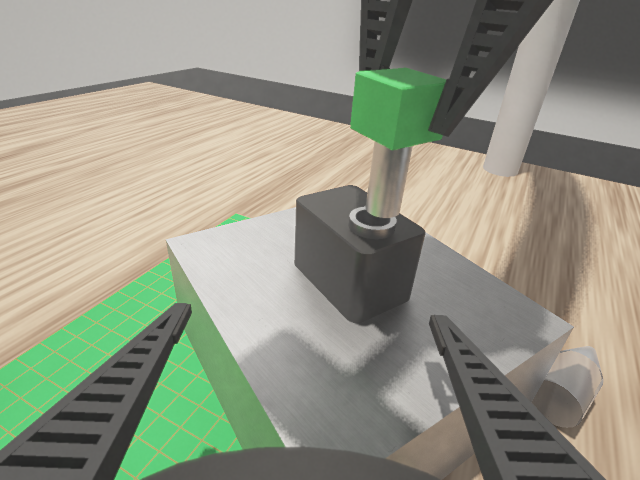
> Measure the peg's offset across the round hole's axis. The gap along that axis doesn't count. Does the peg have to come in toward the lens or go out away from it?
out

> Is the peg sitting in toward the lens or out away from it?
in

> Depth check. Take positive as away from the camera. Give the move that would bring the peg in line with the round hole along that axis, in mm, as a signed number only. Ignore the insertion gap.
+4.2

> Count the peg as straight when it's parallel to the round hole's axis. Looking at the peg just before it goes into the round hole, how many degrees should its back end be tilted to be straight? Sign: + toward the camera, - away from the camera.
-2°

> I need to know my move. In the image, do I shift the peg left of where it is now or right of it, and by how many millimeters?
Left of it, 3.6 mm

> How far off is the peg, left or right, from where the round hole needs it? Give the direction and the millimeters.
3.6 mm right
